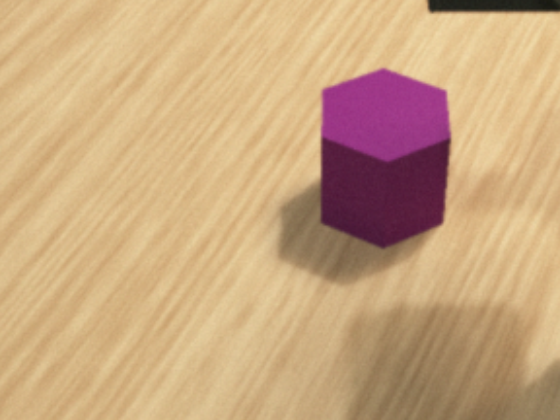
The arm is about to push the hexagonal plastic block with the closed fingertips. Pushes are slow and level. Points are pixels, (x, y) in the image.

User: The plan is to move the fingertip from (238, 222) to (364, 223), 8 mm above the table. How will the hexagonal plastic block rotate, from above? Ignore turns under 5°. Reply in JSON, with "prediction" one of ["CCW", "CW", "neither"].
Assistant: {"prediction": "CCW"}
